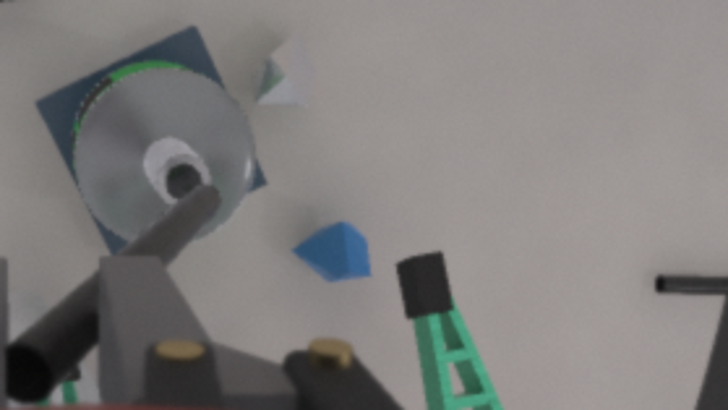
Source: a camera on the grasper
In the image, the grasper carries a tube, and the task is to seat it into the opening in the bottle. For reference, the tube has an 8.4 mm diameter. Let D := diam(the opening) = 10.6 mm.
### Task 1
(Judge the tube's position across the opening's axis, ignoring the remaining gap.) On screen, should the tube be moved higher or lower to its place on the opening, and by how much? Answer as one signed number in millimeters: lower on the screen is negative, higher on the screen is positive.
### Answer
-1.2 mm
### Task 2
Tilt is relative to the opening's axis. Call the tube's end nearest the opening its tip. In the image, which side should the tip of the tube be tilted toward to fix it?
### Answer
Left
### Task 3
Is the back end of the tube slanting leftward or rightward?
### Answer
It slants leftward.
